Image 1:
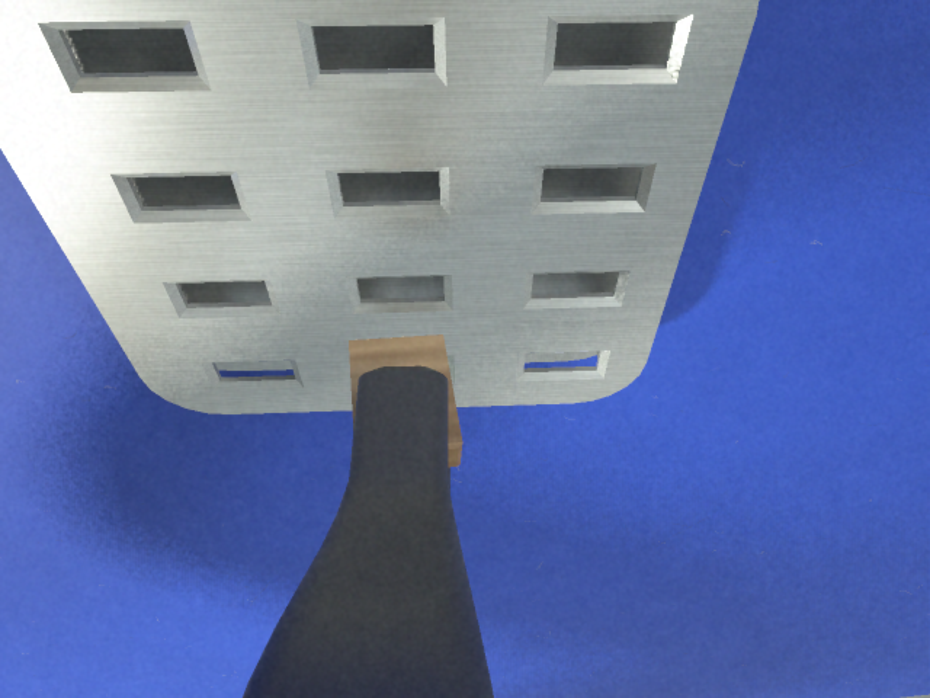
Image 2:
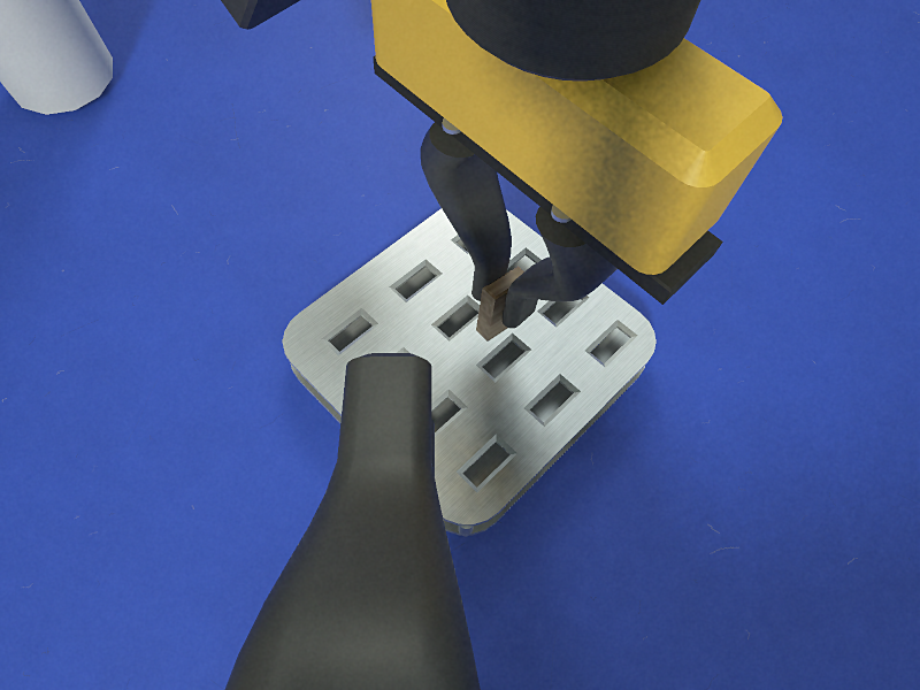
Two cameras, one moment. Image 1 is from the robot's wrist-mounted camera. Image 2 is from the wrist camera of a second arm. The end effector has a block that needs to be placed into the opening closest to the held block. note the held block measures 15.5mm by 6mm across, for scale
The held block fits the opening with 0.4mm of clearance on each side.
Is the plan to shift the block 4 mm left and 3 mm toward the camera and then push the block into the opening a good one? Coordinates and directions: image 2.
No. That move goes the wrong way. Tilt the block's tail end 7° toward the camera, pivoting on its leading end. Roll it 4° counterclockwise, as seen from its tail end. Shift the block 4 mm right and 3 mm toward the camera. Then slide it straight in.

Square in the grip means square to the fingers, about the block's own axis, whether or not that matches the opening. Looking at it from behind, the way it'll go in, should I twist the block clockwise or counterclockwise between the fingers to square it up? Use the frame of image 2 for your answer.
counterclockwise

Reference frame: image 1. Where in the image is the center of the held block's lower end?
(396, 346)

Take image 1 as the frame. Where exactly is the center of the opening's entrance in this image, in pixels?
(400, 294)

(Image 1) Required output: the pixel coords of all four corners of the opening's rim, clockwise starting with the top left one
(355, 283), (443, 280), (444, 305), (359, 308)

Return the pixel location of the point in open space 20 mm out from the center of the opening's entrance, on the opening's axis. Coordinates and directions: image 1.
(398, 379)

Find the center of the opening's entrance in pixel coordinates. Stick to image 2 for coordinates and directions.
(504, 357)

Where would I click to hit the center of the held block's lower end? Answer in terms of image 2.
(498, 326)

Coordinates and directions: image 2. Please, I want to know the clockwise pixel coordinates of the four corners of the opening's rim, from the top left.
(481, 365), (512, 338), (525, 349), (495, 377)

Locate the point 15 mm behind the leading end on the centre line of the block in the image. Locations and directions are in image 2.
(503, 297)

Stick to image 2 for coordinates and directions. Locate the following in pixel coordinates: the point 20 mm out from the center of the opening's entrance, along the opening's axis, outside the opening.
(508, 329)

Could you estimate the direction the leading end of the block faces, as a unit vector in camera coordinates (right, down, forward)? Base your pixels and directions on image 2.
[-0.07, 0.59, 0.81]

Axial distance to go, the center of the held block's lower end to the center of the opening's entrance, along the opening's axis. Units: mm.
17 mm

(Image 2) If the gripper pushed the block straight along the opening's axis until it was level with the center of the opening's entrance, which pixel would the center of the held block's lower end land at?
(494, 349)

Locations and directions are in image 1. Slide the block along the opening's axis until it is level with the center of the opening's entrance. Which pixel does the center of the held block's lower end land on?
(398, 277)

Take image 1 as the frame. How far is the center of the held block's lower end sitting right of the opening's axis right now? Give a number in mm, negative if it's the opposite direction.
0
